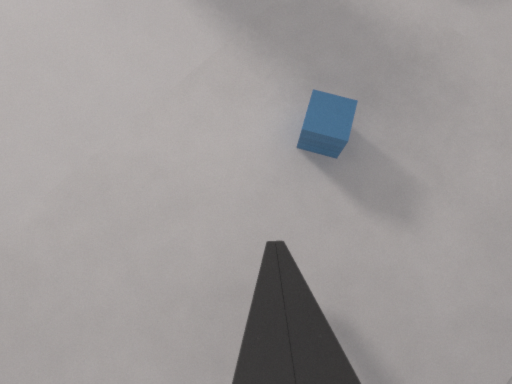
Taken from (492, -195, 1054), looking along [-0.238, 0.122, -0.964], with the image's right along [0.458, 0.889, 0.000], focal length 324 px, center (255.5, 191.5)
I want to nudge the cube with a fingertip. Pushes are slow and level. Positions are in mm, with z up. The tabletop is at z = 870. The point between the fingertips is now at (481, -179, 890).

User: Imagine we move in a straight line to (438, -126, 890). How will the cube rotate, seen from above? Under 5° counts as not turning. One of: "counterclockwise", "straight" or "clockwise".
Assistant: straight

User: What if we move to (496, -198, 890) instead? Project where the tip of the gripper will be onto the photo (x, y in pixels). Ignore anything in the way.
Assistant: (254, 292)

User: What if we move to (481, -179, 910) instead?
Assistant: (277, 241)

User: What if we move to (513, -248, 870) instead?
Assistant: (183, 367)

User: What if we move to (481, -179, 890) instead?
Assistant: (274, 245)
